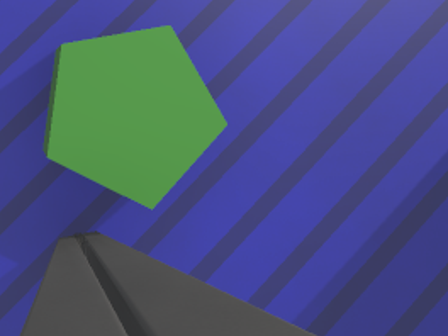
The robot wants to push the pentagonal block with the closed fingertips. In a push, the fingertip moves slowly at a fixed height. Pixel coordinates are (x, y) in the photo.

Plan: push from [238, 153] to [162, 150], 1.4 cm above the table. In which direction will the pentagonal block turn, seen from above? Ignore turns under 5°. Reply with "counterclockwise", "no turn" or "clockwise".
clockwise
